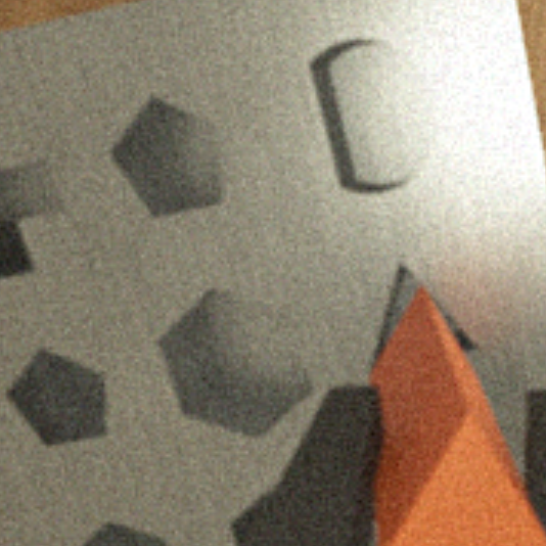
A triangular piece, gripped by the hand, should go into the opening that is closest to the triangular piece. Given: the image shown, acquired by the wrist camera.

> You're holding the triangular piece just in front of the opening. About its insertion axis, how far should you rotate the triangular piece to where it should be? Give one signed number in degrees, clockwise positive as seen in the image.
-12.7°
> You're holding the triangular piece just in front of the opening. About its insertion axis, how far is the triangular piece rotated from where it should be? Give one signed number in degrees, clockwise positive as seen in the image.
+12.7°
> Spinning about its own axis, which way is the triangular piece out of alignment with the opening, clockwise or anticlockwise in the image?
It's out clockwise.
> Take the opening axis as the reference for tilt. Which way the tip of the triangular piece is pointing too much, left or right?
It points too much to the left.
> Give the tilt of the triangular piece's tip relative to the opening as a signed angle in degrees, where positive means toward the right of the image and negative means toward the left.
-8.6°
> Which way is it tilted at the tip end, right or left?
left
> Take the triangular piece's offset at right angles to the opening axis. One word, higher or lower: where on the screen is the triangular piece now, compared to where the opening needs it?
lower
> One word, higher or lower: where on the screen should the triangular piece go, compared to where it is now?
higher
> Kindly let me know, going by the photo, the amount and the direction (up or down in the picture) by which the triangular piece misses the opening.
Down, 1.0 mm
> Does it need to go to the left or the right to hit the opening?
left
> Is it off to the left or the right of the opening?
right
